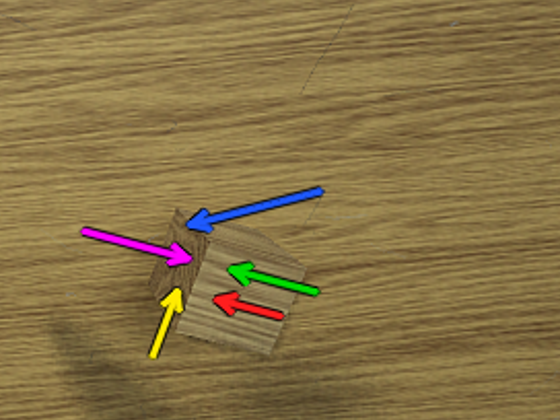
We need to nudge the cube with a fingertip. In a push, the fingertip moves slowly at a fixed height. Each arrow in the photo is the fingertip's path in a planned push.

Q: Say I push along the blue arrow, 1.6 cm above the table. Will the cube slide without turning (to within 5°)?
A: No.
